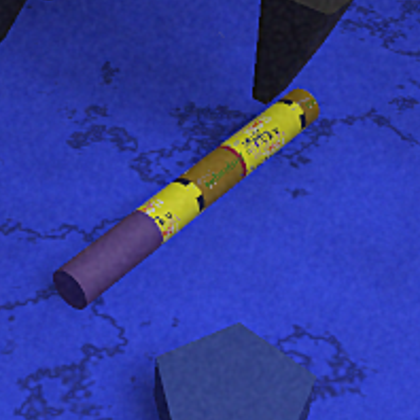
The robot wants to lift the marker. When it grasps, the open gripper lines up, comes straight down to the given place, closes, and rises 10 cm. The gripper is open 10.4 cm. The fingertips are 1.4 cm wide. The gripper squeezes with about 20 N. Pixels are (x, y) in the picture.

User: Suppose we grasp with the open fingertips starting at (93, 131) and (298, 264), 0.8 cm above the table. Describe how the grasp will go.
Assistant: It's held firmly, and lifts cleanly.
